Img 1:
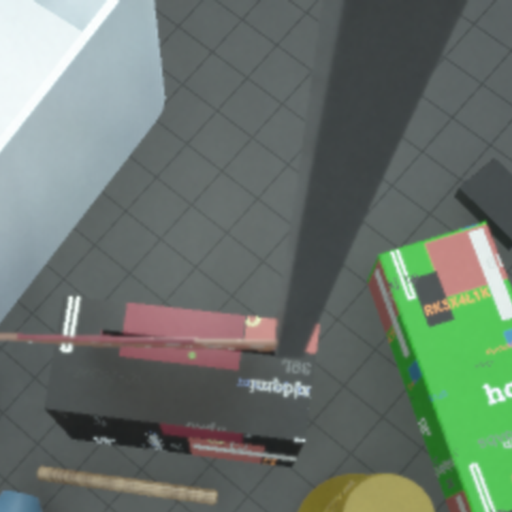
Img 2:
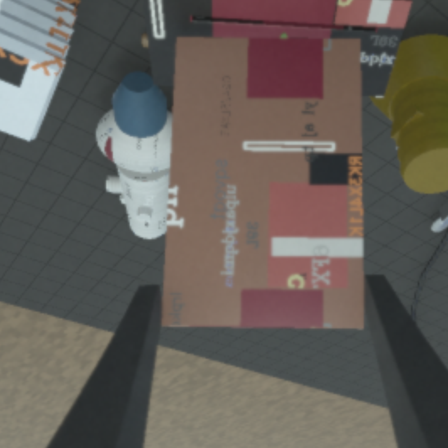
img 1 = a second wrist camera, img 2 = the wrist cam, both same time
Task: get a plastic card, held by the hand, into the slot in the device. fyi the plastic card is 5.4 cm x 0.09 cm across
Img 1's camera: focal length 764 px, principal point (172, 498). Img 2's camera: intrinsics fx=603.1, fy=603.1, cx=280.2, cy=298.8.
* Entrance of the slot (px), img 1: (193, 343)
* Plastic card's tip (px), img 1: (175, 346)
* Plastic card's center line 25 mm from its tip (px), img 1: (165, 345)
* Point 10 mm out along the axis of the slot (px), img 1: (192, 331)
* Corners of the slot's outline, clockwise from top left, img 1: (105, 330), (284, 351), (283, 356), (105, 335)
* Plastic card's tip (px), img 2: (268, 38)
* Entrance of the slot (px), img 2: (285, 24)
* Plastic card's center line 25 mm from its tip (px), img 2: (266, 116)
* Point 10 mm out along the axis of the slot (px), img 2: (285, 47)
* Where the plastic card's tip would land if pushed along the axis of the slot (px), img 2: (268, 31)
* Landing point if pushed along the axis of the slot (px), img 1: (176, 350)
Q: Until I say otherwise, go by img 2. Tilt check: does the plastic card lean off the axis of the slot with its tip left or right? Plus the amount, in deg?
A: 2° right
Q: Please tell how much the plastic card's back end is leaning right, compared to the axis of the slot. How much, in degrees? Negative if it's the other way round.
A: -2
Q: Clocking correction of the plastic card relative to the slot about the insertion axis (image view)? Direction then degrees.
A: CW 5 deg
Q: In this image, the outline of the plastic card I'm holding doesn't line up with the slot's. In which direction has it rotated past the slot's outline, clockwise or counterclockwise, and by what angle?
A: Counterclockwise, 5°.
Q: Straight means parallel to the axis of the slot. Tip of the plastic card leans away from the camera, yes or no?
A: No
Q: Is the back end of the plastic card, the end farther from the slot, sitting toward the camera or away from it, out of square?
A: Away from it
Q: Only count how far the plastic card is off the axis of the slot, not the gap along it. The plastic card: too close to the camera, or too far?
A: Too far
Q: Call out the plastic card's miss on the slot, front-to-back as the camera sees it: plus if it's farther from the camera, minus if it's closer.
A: +2.2 mm
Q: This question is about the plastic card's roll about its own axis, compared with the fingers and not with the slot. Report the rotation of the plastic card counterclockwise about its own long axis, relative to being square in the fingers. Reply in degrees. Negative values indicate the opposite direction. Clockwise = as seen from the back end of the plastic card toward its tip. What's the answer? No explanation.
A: +1
